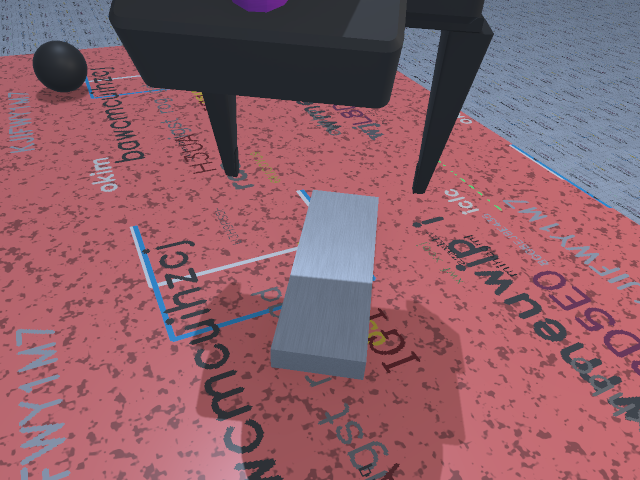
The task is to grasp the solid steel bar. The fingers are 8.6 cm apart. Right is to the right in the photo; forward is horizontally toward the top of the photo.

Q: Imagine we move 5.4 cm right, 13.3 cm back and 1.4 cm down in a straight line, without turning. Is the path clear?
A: Yes
